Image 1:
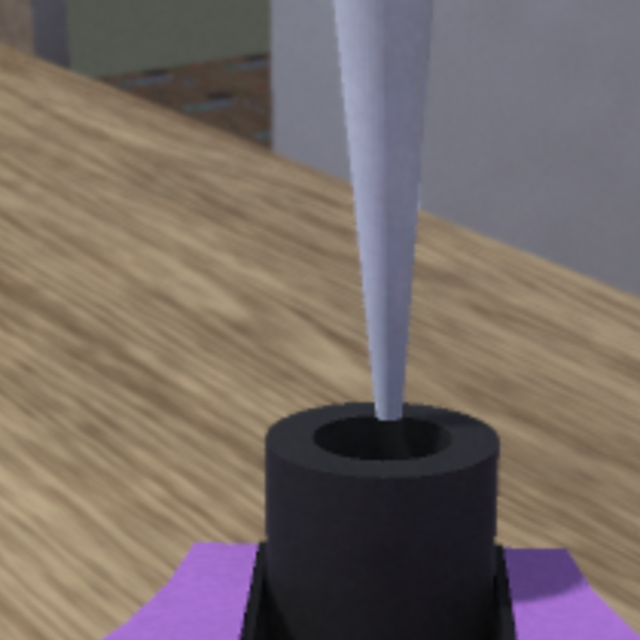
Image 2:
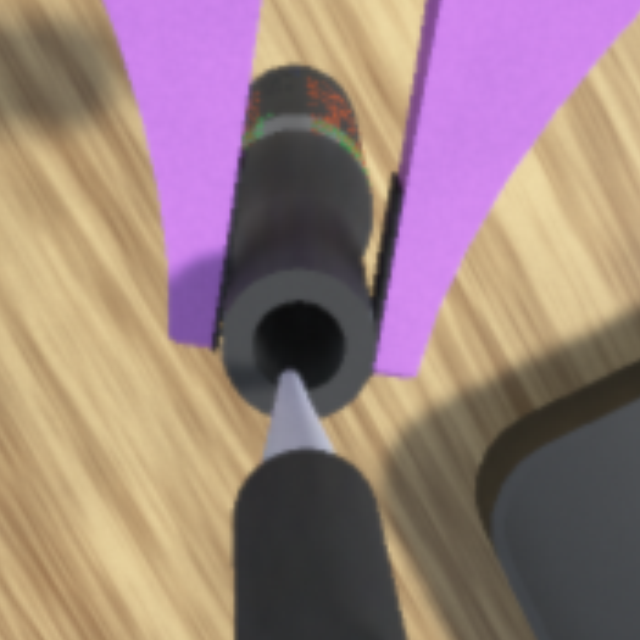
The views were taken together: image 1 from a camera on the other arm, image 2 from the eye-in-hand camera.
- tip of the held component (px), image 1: (389, 416)
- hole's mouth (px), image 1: (382, 437)
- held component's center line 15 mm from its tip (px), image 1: (386, 203)
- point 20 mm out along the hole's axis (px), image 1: (387, 142)
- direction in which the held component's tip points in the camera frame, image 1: [0.01, 0.94, 0.34]
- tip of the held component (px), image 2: (289, 379)
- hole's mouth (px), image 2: (298, 346)
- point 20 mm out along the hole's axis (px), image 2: (299, 398)
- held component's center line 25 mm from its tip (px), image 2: (297, 448)
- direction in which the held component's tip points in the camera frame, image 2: [-0.07, -0.34, 0.94]
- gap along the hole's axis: 0 mm
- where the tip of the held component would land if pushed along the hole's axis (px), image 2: (289, 378)
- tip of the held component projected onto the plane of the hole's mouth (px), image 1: (389, 421)
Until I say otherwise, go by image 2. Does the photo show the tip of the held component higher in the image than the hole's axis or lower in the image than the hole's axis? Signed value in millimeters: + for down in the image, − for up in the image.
+3
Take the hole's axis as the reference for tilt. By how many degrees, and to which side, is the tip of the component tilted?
2° to the left
